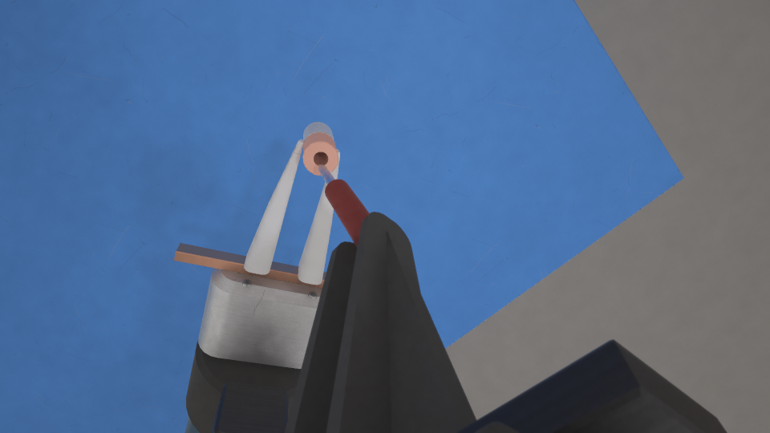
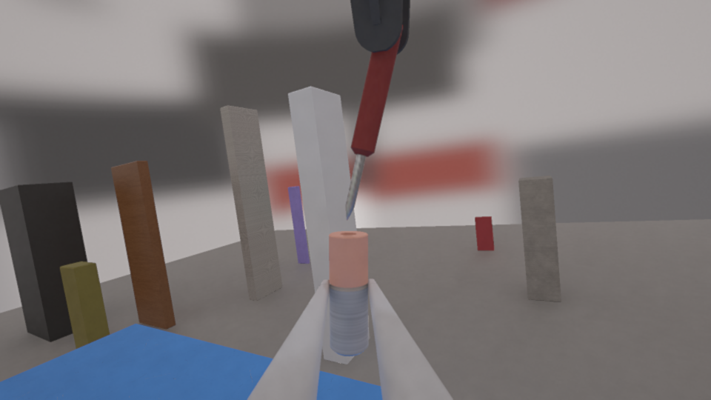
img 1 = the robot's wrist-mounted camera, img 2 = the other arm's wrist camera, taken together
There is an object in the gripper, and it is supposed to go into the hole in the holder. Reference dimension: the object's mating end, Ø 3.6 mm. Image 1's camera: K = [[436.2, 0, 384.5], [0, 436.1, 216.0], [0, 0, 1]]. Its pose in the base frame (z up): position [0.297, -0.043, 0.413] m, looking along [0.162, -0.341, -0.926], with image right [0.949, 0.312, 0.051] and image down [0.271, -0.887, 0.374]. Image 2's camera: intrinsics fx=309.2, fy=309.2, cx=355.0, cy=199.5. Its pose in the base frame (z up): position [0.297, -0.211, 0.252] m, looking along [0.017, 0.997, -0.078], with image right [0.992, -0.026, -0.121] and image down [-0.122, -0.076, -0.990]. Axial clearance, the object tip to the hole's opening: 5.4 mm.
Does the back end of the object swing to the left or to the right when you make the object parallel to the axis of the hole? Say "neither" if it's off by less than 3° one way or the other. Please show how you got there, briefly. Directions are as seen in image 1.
Leading end at [319, 164]
50 mm back along its center line: [356, 219]
If it were straight, that would be at [324, 208]
The difference has a component of 31.0 px to the right
At about 3.16 px/mm, that's 31.0 / 3.16 = 9.8 mm
Its back end leans asin(9.8 / 50) = 11° that way, so its leading end points to the left
Final answer: left
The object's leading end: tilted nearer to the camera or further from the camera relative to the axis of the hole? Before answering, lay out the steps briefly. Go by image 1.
Leading end at [319, 164]
50 mm back along its center line: [356, 219]
If it were straight, that would be at [324, 208]
The difference has a component of 15.9 px further from the camera
At about 2.9 px/mm, that's 15.9 / 2.9 = 5.5 mm
Its back end leans asin(5.5 / 50) = 6° that way, so its leading end points nearer to the camera
Final answer: nearer
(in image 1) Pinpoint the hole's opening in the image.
[320, 159]
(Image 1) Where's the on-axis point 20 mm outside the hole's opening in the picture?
[322, 172]
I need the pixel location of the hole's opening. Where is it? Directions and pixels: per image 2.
[348, 233]
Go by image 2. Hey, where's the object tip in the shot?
[346, 220]
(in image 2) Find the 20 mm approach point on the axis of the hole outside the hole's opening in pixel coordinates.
[348, 181]
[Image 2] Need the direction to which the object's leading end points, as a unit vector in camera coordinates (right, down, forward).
[-0.22, 0.97, 0.08]
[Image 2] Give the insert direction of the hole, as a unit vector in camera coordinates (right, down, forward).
[0.01, 1.00, 0.06]
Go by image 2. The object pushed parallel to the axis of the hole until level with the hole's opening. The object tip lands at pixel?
[347, 234]
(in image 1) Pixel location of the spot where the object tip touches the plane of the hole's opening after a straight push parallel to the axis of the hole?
[319, 160]
